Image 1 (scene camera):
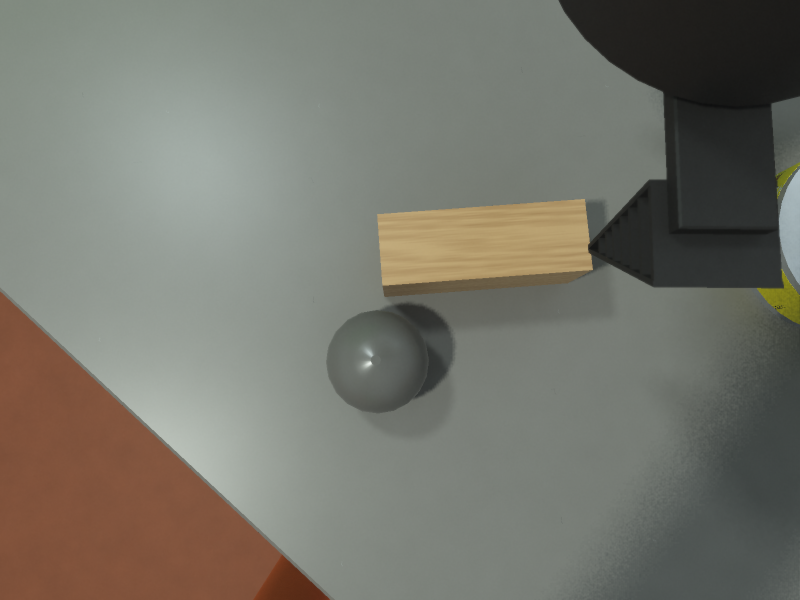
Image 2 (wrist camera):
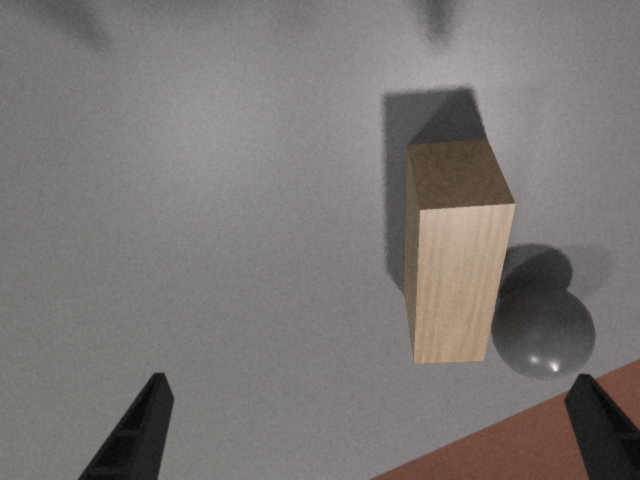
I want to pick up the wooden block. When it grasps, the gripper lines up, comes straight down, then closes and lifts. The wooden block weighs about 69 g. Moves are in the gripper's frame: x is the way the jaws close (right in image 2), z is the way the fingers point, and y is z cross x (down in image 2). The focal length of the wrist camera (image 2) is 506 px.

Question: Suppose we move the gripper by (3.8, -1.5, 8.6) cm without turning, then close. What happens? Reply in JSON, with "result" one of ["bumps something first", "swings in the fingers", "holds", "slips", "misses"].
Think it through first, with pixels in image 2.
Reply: Open fingertips: (316, 157) and (606, 155)
Their height above the table: 1.5 cm
Way in: clear.
The fingers overlap it by 2.5 cm from their tips.
Width at the pads: 3.0 cm
Once gripped, the pads press on it head-on.
Weight: about 69 g
Center of mass: (447, 260), 4.5 cm horizontally from the middle of where it's gripped
The pads can hold that.
Answer: {"result": "holds"}

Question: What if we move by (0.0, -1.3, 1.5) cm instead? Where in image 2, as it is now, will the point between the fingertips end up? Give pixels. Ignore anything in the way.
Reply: (367, 311)

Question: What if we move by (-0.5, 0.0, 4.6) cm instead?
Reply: (344, 263)

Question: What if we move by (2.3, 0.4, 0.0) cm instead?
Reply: (453, 395)

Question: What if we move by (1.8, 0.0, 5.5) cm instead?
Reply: (411, 244)

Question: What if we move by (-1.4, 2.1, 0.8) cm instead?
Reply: (318, 402)

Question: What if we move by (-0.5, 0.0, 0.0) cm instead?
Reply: (349, 386)

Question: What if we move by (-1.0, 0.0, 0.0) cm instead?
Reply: (332, 386)
